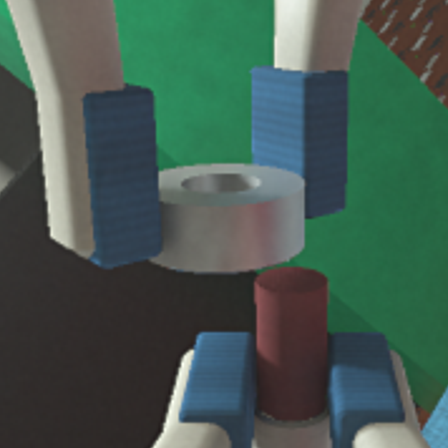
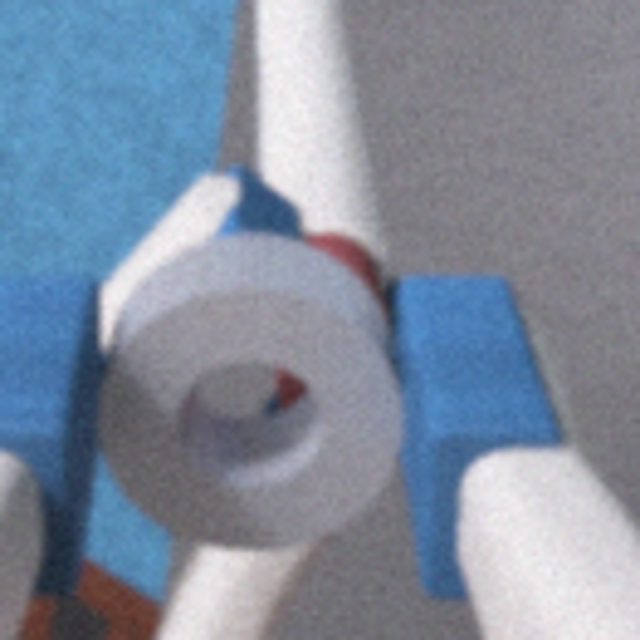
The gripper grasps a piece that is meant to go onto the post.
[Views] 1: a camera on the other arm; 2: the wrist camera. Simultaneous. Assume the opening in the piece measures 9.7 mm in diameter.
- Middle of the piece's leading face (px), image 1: (222, 244)
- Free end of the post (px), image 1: (291, 279)
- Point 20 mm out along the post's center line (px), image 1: (291, 121)
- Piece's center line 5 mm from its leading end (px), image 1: (221, 205)
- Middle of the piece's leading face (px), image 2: (250, 360)
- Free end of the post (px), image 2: (337, 391)
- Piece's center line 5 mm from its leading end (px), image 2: (250, 400)
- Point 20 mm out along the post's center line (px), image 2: (355, 568)
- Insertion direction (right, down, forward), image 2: [0.01, -0.34, 0.94]
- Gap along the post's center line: 0.46 cm
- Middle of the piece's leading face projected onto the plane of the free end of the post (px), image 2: (250, 327)
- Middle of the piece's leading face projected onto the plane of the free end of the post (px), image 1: (223, 279)
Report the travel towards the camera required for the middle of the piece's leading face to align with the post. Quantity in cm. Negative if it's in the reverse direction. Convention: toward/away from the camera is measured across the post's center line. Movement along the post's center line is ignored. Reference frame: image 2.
-0.58
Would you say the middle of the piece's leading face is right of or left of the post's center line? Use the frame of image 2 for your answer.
Left
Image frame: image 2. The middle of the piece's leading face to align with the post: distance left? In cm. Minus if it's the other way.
-0.63
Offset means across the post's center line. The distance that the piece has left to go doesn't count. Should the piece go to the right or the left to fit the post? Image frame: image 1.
It should go to the right.
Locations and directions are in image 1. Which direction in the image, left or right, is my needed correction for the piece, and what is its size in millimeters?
Right, 8.5 mm
